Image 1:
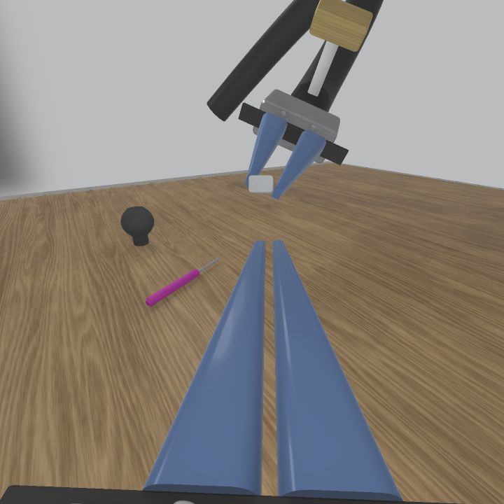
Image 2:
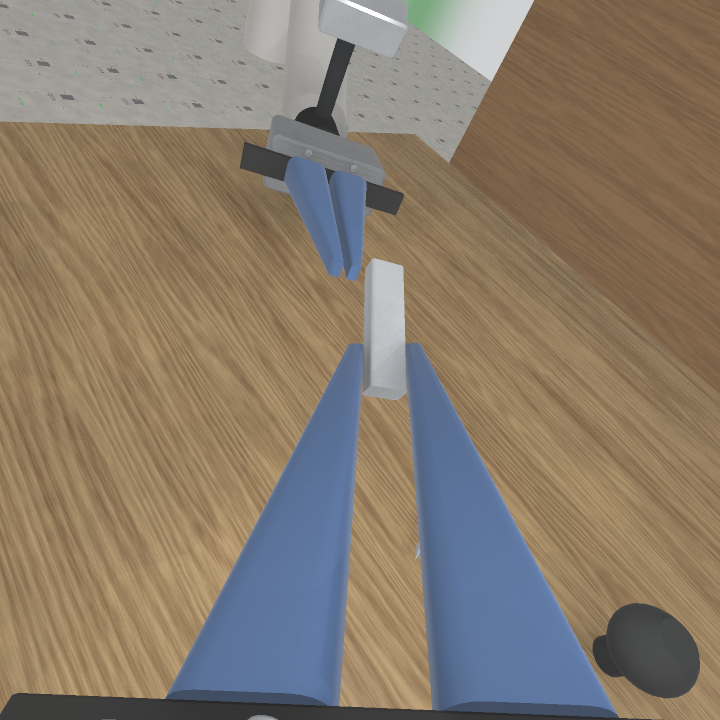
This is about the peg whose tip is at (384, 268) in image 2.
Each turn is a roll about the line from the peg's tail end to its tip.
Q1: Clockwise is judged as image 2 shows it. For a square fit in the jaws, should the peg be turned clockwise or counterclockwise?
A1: counterclockwise

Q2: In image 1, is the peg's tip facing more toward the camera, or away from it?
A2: toward

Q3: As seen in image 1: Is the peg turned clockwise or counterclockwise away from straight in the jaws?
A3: counterclockwise
